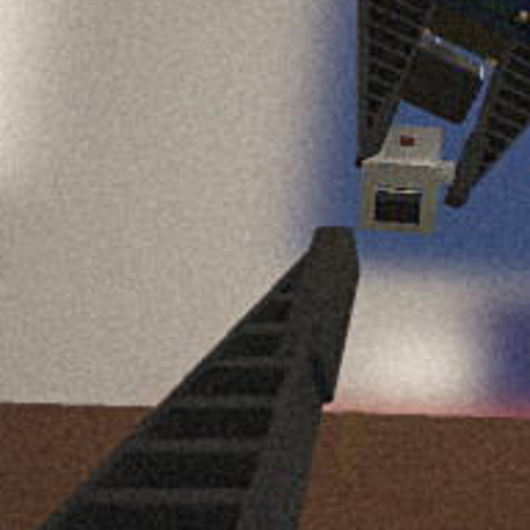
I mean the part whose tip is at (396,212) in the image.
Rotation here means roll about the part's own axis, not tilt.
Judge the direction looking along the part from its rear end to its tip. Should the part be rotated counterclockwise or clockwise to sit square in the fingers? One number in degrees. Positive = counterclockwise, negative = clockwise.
+20

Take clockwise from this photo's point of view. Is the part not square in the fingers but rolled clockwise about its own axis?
no

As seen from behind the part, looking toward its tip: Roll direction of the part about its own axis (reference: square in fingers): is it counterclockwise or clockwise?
clockwise
